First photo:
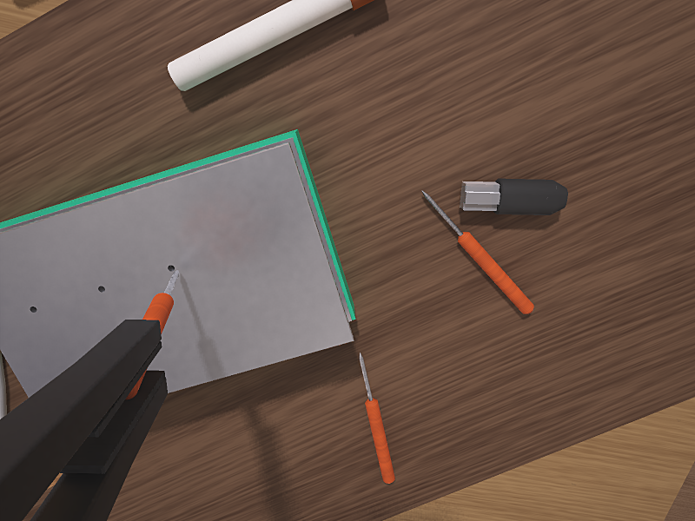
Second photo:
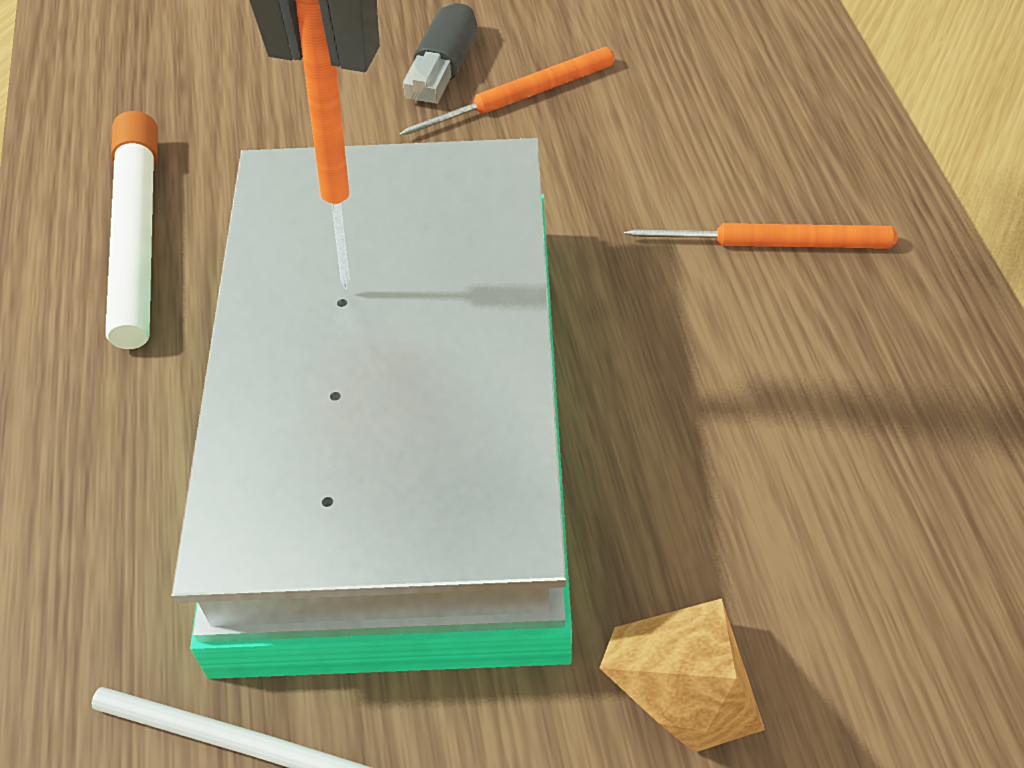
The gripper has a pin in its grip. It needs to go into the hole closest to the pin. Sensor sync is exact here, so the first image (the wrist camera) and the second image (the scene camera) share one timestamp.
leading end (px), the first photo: (177, 270)
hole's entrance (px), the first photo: (171, 268)
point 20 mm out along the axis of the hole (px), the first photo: (154, 287)
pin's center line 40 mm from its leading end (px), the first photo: (156, 316)
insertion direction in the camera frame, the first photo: [-0.03, -0.33, 0.95]
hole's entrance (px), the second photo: (342, 302)
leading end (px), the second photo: (346, 288)
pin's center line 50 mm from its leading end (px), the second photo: (326, 119)
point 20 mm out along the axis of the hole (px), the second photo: (329, 247)
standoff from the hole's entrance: 2.0 mm
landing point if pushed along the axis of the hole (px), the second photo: (347, 294)
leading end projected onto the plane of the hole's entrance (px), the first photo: (179, 268)

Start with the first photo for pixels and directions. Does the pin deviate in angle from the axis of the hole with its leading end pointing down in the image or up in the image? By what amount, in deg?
up, 1 degree

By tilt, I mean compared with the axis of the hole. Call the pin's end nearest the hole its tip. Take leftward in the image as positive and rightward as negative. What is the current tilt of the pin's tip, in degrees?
7°

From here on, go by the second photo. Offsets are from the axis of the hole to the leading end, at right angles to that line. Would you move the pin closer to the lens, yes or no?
Yes

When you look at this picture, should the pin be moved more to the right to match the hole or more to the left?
left

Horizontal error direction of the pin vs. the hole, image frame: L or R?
R

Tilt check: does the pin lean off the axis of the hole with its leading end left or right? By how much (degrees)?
left, 4 degrees
